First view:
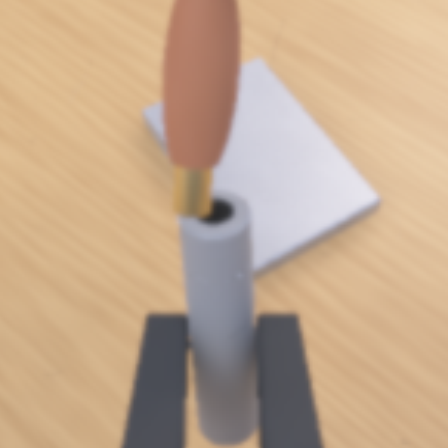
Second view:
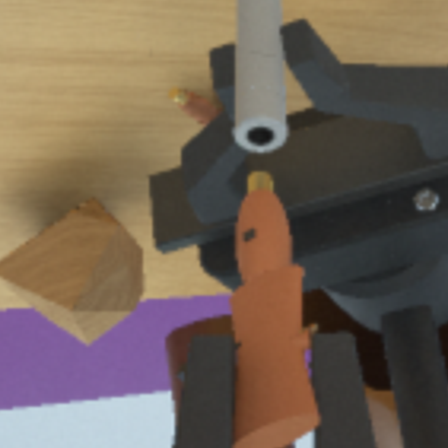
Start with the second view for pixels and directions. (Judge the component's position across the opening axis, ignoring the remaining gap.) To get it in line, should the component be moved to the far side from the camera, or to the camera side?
To the camera side, 5.5 mm.
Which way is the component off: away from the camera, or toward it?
away
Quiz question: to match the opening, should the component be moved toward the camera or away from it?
Toward it
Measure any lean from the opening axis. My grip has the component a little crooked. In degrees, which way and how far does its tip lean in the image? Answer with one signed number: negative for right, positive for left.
2°
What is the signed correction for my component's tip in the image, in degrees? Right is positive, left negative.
2°
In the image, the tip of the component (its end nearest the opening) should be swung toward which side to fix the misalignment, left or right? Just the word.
right
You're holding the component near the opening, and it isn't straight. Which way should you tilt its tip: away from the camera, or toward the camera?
toward
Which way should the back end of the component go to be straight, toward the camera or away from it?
Away from the camera, by 15°.
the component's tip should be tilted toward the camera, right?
yes
